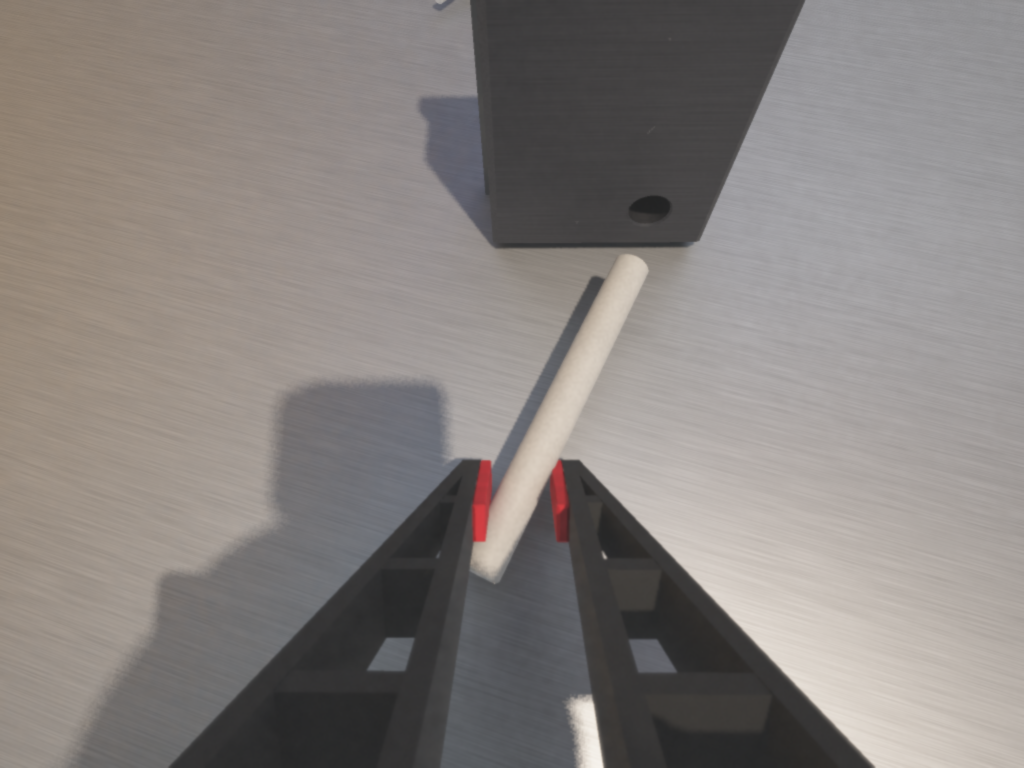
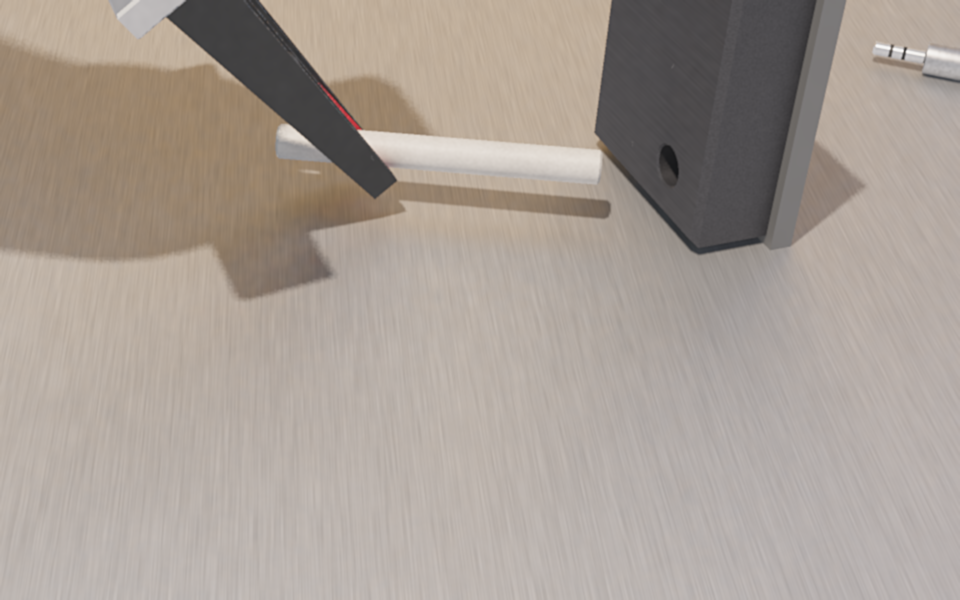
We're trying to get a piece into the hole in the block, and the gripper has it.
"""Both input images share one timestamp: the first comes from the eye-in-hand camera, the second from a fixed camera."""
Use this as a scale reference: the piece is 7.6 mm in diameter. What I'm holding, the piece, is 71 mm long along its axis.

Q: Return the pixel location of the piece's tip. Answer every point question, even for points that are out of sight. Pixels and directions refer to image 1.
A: (632, 264)
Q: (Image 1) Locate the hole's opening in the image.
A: (649, 211)
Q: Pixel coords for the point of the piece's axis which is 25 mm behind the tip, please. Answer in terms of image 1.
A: (585, 358)
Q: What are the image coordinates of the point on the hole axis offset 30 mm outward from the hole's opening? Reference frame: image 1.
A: (663, 327)
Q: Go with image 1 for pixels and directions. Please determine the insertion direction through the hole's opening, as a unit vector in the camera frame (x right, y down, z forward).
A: [0.00, -0.91, 0.42]
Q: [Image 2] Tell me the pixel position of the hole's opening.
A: (667, 165)
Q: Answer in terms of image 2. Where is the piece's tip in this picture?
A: (600, 167)
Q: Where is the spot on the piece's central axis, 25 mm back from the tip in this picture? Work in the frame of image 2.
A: (487, 158)
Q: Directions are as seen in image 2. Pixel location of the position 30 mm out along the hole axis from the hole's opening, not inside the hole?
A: (543, 186)
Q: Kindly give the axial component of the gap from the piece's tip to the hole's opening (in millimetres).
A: 13.9
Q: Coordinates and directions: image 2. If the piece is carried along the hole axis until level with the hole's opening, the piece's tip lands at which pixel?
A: (656, 158)
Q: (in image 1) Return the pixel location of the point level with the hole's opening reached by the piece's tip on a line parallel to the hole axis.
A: (627, 214)
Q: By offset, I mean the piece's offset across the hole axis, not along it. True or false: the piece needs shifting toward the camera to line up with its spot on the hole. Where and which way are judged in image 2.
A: True
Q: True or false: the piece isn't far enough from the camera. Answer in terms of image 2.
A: False
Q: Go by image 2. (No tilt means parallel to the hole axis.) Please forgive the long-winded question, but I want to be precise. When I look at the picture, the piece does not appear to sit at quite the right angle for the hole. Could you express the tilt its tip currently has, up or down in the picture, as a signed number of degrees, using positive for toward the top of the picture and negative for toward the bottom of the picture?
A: -14°
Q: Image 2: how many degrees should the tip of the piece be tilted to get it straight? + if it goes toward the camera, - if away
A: -23°
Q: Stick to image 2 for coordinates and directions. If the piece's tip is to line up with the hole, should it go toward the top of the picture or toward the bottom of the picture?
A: Down
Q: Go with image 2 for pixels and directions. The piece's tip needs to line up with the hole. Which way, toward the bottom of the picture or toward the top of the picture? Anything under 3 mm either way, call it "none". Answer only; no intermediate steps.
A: none
